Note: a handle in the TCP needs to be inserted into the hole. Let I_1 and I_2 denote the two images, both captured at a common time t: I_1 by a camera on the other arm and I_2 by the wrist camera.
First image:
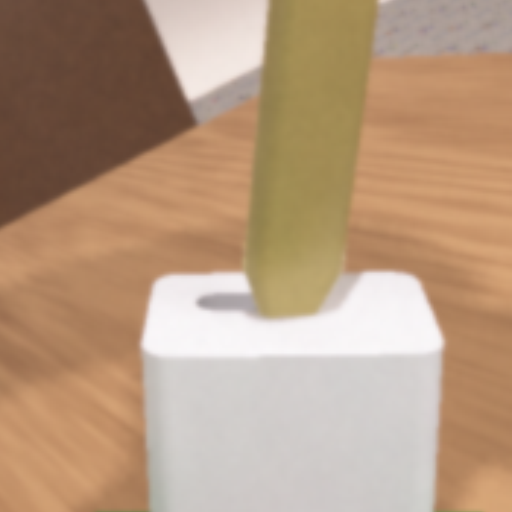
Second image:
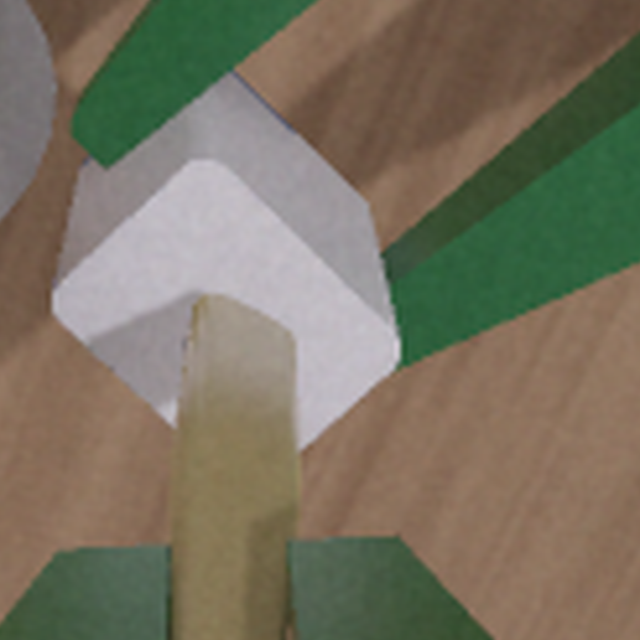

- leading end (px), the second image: [244, 316]
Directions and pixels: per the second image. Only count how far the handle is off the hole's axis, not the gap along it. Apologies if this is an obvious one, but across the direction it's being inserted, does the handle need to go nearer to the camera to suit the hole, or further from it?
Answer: further
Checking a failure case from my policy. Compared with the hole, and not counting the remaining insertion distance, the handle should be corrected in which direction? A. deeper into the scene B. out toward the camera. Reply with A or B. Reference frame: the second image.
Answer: A
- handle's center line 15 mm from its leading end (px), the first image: [307, 143]
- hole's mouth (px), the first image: [253, 301]
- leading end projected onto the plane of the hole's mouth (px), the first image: [288, 316]
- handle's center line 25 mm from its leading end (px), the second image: [239, 400]
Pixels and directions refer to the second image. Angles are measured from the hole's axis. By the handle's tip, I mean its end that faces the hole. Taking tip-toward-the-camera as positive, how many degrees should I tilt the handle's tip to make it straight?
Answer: 7 degrees
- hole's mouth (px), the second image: [237, 368]
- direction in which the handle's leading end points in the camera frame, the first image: [-0.10, 0.89, 0.43]
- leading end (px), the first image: [288, 312]
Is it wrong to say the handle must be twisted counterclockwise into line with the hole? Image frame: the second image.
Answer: Yes
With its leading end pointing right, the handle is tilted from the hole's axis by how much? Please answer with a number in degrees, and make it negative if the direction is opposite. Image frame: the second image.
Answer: 1
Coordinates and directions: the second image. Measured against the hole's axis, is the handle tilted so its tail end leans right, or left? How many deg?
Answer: 1 degree left
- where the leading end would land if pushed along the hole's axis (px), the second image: [244, 314]
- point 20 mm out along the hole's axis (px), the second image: [239, 468]
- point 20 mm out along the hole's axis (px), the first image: [251, 73]
